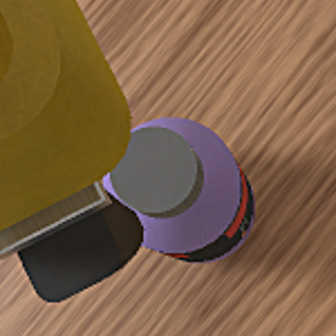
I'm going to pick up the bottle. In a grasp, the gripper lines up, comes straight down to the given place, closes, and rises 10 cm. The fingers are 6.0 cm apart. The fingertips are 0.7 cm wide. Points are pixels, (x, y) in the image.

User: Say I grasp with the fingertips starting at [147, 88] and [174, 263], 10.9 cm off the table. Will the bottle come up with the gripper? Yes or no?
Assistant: Yes
